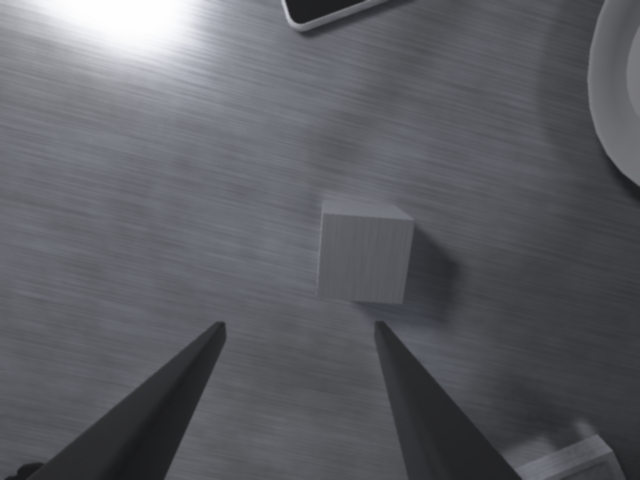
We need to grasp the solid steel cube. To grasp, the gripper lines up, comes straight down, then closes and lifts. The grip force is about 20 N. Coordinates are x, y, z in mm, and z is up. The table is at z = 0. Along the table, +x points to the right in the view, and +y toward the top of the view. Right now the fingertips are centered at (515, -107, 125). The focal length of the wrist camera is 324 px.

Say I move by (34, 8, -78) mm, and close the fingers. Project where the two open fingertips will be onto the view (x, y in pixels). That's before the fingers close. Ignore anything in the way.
(311, 255) and (408, 254)

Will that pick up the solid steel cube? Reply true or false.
true

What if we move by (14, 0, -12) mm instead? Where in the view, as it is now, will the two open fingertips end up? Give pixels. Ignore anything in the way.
(263, 316) and (399, 315)

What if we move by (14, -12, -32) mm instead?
(271, 317) and (390, 317)

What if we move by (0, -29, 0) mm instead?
(230, 387) and (371, 387)

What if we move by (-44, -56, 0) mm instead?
(140, 435) and (274, 435)

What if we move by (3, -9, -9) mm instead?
(240, 336) and (378, 335)

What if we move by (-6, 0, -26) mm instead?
(228, 302) and (354, 301)

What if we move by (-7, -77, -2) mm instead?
(225, 467) and (353, 467)

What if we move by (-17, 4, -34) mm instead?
(210, 288) and (331, 288)
